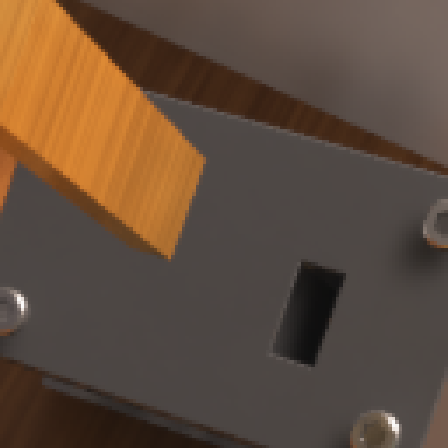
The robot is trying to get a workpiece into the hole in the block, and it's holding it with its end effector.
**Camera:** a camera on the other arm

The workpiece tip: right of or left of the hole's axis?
left

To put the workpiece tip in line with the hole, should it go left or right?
right

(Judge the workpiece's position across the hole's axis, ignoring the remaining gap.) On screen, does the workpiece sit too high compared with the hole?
Yes

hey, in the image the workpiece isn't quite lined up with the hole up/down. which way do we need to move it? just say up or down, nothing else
down

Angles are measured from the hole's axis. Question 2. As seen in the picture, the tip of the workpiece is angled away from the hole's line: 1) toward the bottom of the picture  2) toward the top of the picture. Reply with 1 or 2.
1

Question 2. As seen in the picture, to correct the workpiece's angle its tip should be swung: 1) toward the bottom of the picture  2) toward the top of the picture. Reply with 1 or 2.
2

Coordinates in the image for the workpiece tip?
(168, 204)

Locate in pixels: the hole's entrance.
(306, 314)

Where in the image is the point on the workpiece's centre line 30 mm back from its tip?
(39, 88)

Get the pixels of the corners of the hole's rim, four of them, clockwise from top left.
(300, 262), (344, 275), (312, 367), (269, 353)

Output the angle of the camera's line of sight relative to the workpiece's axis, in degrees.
25°

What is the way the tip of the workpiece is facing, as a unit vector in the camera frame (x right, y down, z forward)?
[0.26, 0.06, 0.96]

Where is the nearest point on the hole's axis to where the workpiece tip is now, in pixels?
(188, 228)

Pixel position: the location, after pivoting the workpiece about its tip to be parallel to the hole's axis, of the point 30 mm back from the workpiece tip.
(34, 104)

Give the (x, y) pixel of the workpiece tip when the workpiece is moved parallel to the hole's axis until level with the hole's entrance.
(289, 294)
